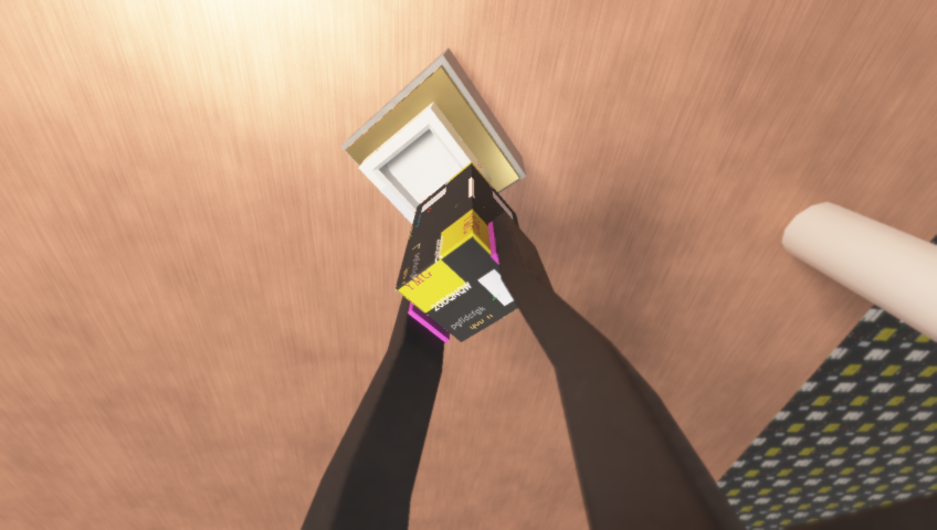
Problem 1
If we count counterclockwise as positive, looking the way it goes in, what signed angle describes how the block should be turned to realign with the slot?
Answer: -3°

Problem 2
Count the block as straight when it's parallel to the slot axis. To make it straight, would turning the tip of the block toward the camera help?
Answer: Yes

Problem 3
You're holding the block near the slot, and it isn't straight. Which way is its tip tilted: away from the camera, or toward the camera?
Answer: away

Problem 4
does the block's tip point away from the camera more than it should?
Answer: yes

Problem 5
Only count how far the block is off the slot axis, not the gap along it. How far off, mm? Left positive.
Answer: -21.3 mm

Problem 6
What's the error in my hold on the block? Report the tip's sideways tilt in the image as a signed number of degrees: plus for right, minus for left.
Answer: -2°

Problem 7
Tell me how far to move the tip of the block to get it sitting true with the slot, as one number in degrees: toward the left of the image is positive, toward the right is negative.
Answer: -2°
